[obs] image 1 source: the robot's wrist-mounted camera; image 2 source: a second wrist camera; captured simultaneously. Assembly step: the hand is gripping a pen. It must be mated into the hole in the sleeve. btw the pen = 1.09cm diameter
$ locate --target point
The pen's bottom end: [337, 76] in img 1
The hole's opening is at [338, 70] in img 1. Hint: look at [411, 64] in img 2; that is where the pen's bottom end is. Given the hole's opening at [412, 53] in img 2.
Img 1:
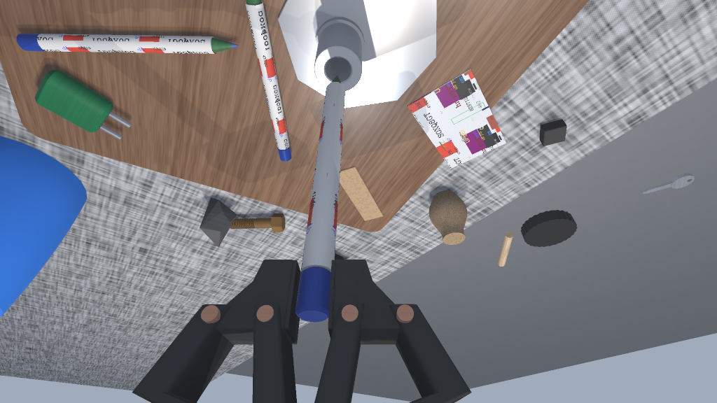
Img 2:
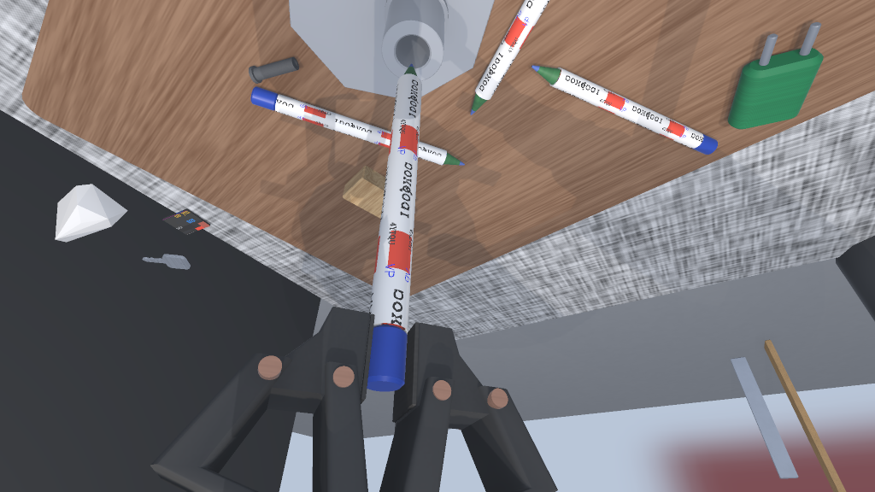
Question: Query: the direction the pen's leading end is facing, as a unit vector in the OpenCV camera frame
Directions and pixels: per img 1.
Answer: [0.01, -0.75, 0.66]
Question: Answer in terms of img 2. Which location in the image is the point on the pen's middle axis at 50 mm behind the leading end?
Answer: [405, 135]
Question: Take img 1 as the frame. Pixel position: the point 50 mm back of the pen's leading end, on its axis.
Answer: [332, 126]
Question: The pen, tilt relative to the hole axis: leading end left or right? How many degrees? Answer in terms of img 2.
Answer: left, 1°
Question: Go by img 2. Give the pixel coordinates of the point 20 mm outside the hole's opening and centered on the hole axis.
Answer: [410, 77]
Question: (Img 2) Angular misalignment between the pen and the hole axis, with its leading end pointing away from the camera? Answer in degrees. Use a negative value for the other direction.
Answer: 0
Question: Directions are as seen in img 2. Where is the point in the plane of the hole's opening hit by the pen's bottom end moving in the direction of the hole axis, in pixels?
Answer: [412, 55]
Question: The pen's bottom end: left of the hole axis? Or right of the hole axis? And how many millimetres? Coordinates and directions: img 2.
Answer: 0 mm
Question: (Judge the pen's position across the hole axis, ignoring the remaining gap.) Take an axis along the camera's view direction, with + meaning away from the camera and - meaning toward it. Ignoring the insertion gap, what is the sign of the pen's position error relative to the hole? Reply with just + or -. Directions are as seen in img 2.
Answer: +
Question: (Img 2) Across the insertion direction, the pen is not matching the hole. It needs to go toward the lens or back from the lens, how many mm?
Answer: Toward the lens, 1 mm.
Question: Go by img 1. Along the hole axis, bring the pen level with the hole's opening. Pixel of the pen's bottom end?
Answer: [337, 69]
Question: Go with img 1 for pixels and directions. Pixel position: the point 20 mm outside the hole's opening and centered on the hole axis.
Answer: [336, 87]
